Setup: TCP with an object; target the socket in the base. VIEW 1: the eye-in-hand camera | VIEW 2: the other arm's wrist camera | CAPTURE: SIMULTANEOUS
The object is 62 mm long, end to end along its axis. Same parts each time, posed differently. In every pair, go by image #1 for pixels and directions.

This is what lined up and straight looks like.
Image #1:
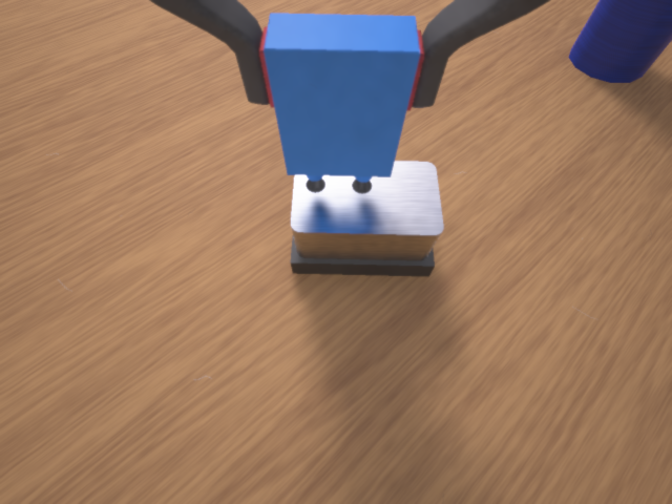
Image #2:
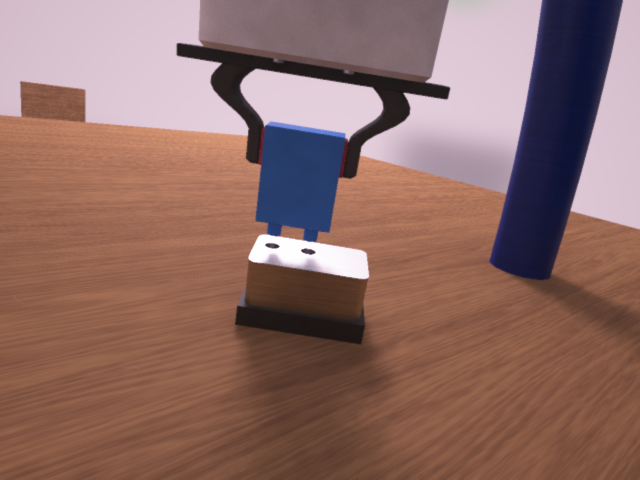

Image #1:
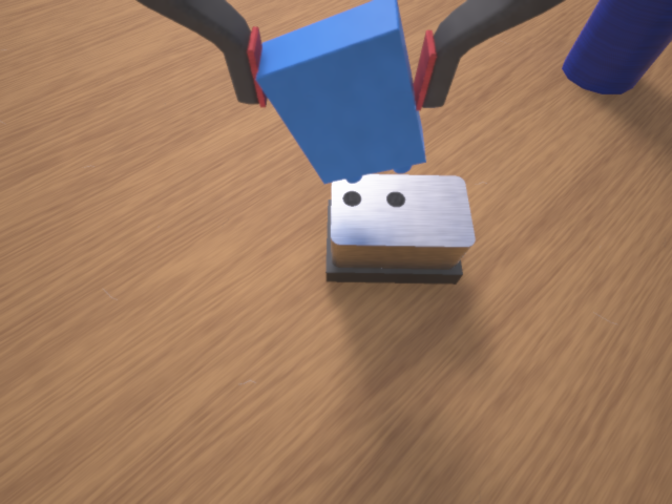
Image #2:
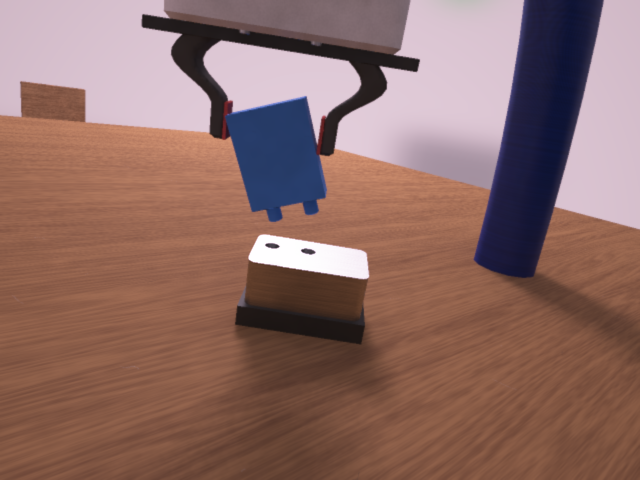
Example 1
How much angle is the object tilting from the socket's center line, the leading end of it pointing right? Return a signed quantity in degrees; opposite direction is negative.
21

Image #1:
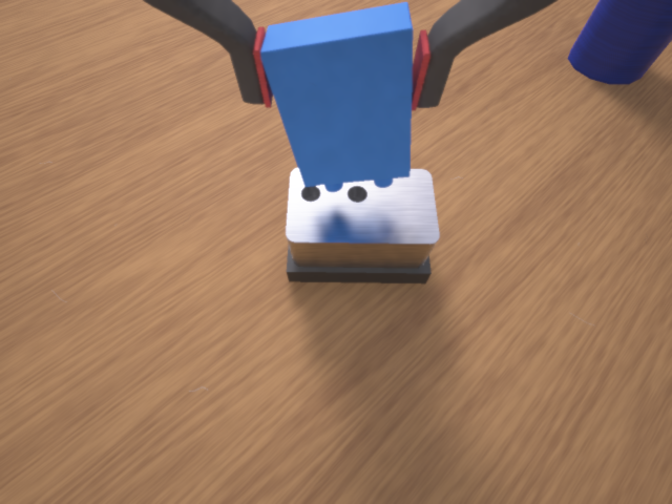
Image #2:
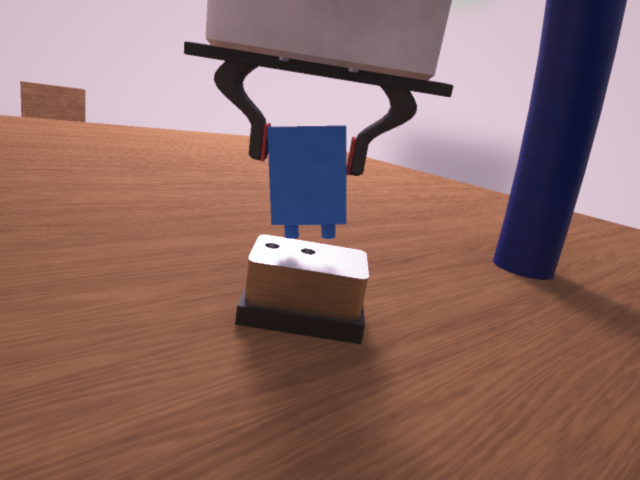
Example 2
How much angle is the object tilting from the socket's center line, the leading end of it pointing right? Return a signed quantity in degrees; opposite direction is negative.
10
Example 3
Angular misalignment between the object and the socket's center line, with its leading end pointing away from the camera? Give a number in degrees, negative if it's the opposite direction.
-8

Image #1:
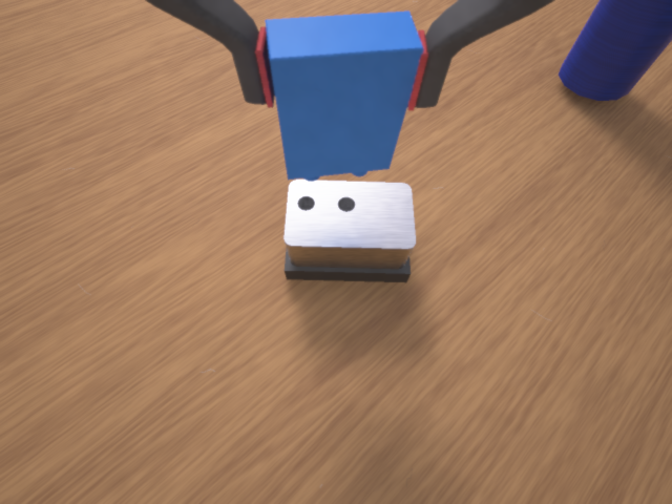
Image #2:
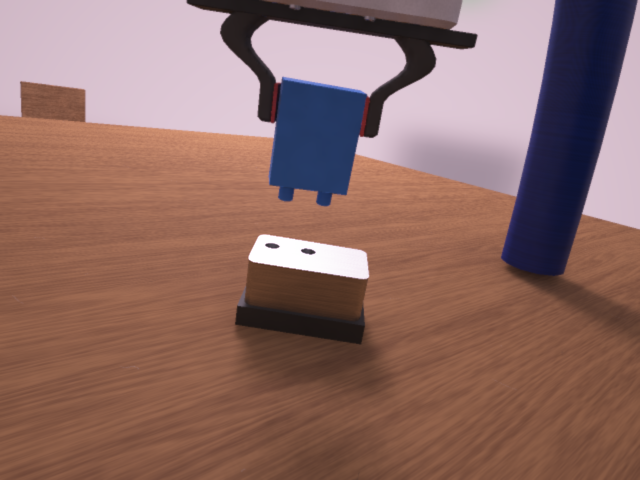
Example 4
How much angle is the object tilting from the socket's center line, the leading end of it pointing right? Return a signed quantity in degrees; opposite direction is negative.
-1
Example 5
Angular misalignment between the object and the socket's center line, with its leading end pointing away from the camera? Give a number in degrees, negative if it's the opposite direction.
2

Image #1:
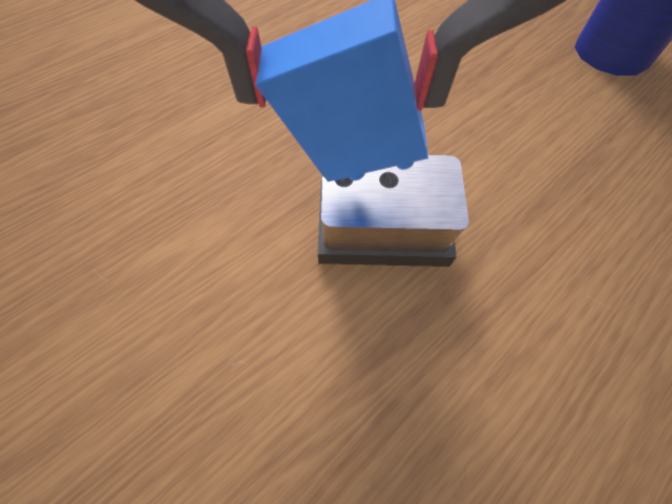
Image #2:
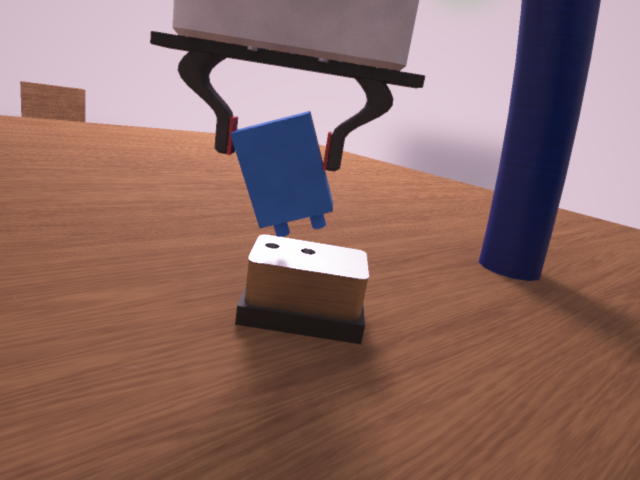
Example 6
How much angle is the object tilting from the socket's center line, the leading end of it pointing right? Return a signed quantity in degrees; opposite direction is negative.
22

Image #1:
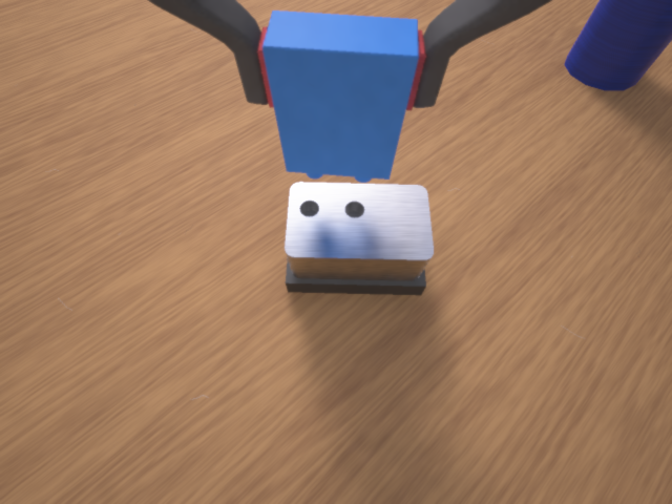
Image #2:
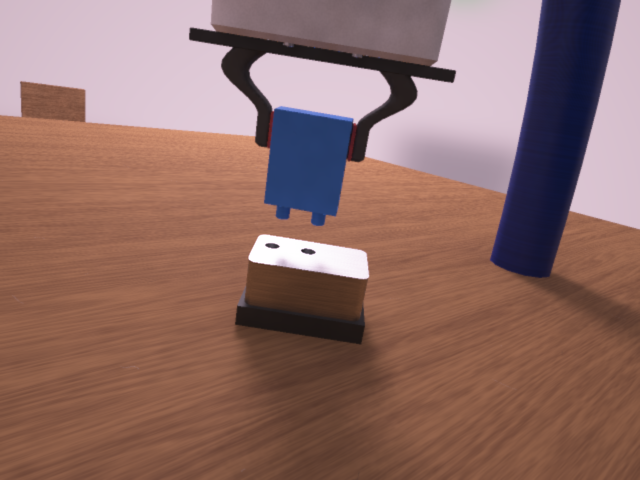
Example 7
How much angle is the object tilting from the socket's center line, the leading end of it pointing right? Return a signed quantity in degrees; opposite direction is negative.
0
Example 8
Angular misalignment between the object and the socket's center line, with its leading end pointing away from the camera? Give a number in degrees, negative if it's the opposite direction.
0
